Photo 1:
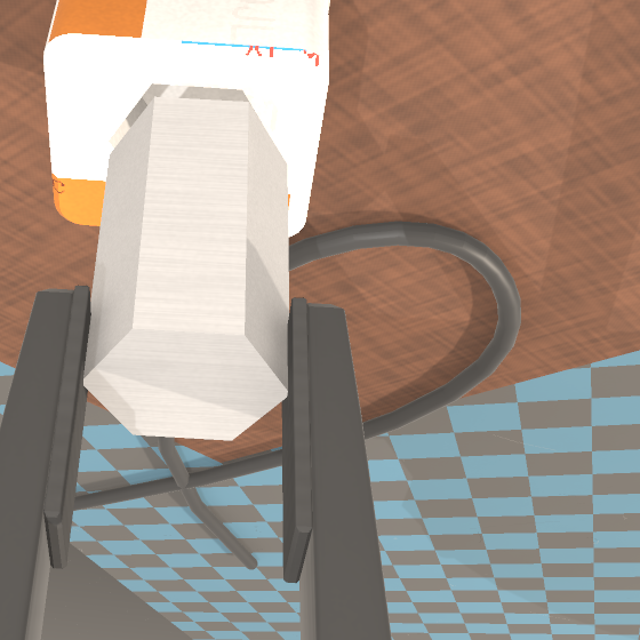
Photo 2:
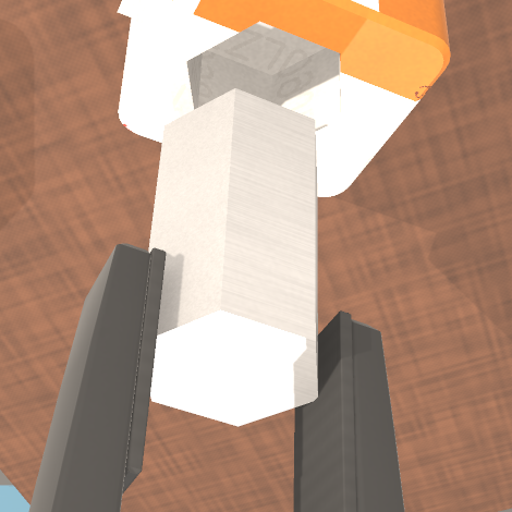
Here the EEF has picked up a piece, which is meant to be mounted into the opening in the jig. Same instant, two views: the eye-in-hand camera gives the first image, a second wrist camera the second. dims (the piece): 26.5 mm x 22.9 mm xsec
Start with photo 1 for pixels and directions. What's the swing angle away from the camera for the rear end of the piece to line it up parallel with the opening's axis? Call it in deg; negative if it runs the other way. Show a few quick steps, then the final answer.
Tip at (198, 159)
30 mm back along its center line: (189, 316)
If it were straight, that would be at (183, 311)
The difference has a component of 4.3 px away from the camera
At about 4.97 px/mm, that's 4.3 / 4.97 = 0.9 mm
Its rear end leans asin(0.9 / 30) = 2° that way, so its tip points towards the camera
=> -2
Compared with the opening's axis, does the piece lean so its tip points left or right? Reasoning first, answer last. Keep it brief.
Tip at (198, 159)
30 mm back along its center line: (189, 316)
If it were straight, that would be at (183, 311)
The difference has a component of 6.2 px right
At about 7.59 px/mm, that's 6.2 / 7.59 = 0.8 mm
Its rear end leans asin(0.8 / 30) = 2° that way, so its tip points left
=> left
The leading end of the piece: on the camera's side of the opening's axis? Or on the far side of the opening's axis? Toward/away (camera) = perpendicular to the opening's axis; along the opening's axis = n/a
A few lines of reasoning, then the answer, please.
Photo 1: tip at (198, 159), opening at (193, 147)
Photo 2: tip at (242, 154), opening at (265, 91)
Let g be the gap along the axis, d the offset away from photo 1's camera, and s the offset to the right in photo 1
s ≈ 0.8 mm
In photo 1 it looks 1.8 mm out along the axis: 0.65 g + 0.76 d = 1.8
In photo 2 it looks 9.8 mm out along the axis: 0.67 g - 0.66 d - 0.34 s = 9.8
Solving: g = 9.4 mm, d = -5.7 mm
=> camera's side
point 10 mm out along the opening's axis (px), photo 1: (189, 190)
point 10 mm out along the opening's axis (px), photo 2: (264, 136)
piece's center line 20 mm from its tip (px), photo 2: (237, 250)
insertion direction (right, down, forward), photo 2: [0.05, -0.81, 0.58]
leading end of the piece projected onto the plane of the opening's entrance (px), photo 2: (244, 113)
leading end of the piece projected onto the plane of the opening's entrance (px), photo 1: (202, 119)
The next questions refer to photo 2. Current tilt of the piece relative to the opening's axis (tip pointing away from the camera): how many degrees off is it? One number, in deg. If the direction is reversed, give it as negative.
+2
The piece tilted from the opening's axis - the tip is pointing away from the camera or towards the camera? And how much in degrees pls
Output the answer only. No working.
2 degrees away
